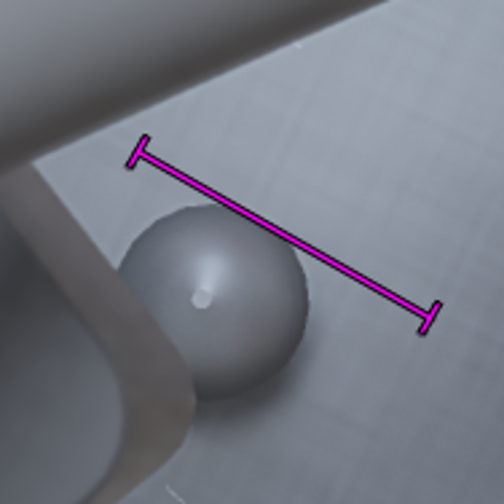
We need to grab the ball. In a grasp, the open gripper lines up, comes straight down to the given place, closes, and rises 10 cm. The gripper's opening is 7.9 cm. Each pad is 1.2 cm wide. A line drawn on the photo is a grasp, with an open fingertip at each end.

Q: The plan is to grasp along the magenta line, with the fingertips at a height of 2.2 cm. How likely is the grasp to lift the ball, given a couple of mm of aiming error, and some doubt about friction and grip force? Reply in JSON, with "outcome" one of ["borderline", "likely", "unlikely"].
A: {"outcome": "unlikely"}
